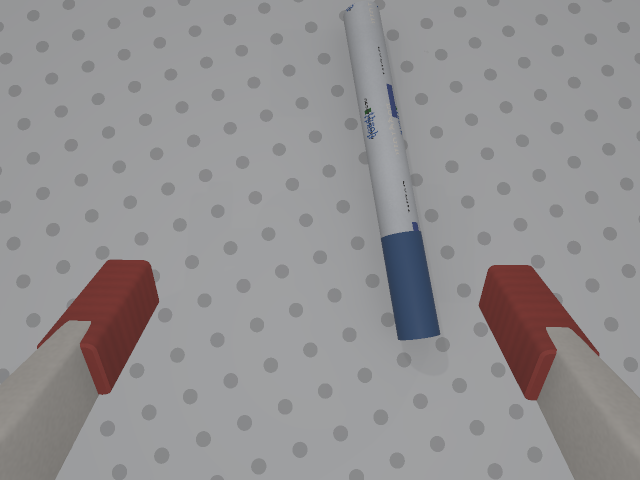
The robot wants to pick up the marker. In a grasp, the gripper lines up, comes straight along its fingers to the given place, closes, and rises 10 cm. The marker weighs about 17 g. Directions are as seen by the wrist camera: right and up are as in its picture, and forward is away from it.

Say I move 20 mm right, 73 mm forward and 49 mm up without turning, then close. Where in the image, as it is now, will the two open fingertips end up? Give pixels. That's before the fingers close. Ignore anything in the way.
[274, 144] and [461, 147]

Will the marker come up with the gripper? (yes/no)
yes
